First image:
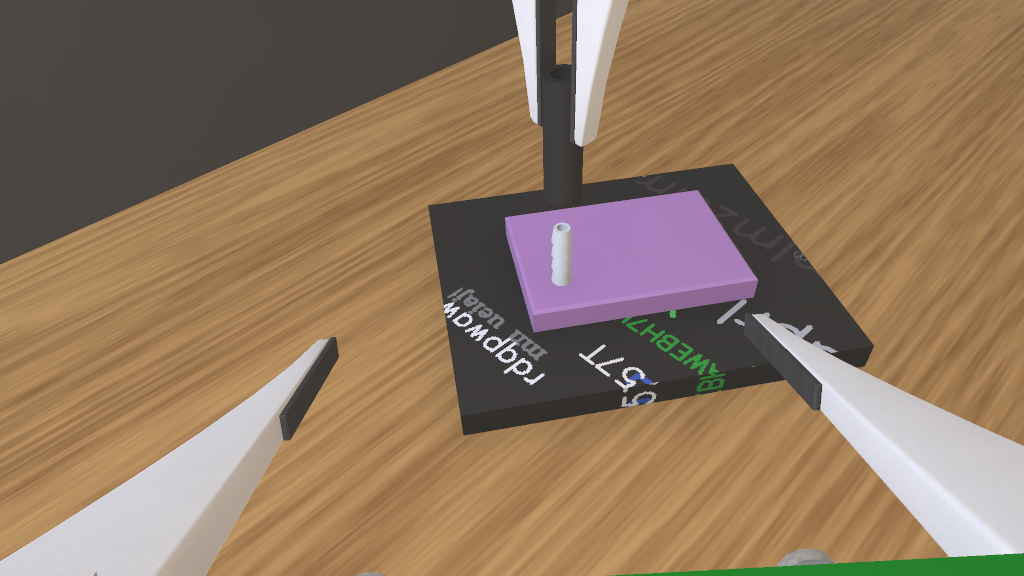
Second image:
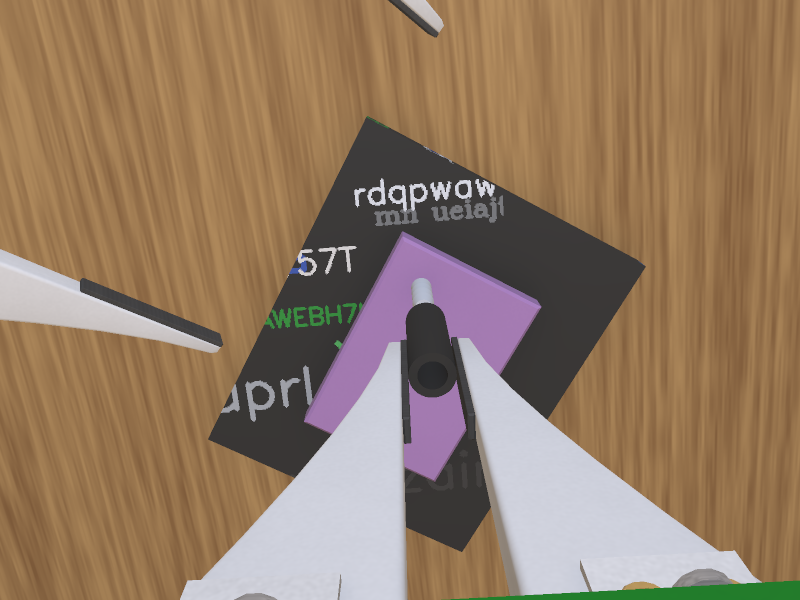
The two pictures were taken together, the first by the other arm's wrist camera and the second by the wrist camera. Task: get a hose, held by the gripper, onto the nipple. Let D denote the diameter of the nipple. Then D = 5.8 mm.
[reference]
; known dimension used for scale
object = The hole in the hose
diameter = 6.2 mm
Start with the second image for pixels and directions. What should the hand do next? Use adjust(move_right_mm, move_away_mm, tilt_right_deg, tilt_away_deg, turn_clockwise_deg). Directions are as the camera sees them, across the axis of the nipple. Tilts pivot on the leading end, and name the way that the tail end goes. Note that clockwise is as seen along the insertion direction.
adjust(0.0, -0.1, 0, 0, 0)

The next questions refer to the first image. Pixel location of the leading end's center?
(562, 196)

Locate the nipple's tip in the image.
(562, 227)

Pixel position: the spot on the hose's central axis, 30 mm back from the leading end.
(563, 86)

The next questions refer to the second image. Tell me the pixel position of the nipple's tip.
(423, 307)

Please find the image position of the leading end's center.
(425, 321)

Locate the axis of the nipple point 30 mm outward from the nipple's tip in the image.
(429, 350)

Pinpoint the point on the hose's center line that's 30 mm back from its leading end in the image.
(431, 369)

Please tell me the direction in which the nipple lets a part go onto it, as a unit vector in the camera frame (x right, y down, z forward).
[-0.01, -0.30, 0.95]

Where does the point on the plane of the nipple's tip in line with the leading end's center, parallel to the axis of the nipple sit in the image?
(423, 308)

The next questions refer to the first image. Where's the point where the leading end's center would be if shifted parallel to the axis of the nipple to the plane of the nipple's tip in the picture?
(562, 227)

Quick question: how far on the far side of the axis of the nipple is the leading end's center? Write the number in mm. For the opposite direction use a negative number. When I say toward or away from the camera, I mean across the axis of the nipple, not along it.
+0.1

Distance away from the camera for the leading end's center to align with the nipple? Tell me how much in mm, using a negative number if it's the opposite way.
-0.1
